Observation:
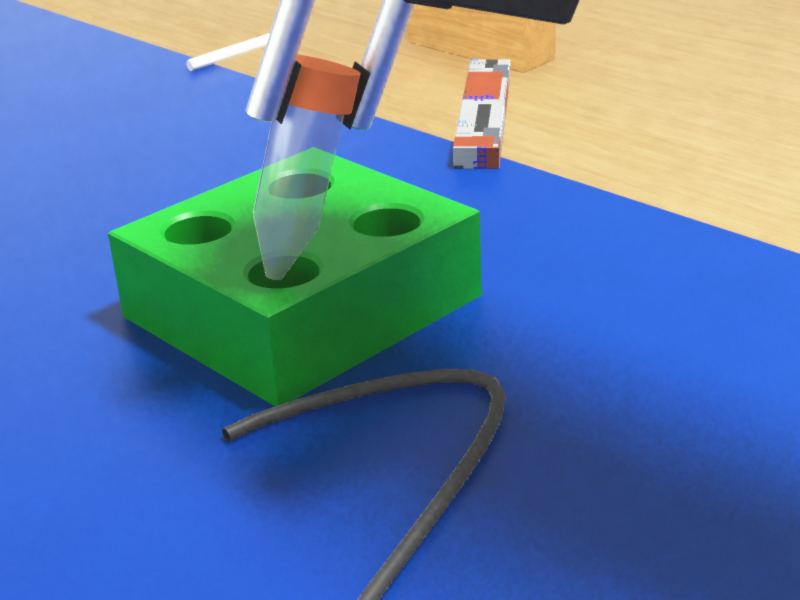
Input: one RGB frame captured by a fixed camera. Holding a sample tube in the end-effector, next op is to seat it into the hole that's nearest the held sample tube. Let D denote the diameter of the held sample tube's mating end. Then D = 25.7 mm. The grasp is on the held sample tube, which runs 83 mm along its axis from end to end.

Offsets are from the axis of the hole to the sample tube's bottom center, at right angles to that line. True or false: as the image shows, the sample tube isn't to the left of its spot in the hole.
False
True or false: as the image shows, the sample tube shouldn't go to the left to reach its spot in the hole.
True
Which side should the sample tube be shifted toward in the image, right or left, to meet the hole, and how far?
Right, 4.0 mm
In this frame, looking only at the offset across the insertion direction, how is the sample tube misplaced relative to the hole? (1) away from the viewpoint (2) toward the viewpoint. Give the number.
2
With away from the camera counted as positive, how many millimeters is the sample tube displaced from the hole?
-11.9 mm
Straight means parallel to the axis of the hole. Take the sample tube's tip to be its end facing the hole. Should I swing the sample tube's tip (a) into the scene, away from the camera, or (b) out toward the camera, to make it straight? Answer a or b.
a
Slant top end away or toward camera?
toward
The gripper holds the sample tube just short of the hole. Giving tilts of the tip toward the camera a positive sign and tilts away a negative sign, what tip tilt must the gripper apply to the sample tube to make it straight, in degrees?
-10°
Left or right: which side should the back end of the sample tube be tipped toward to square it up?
Left
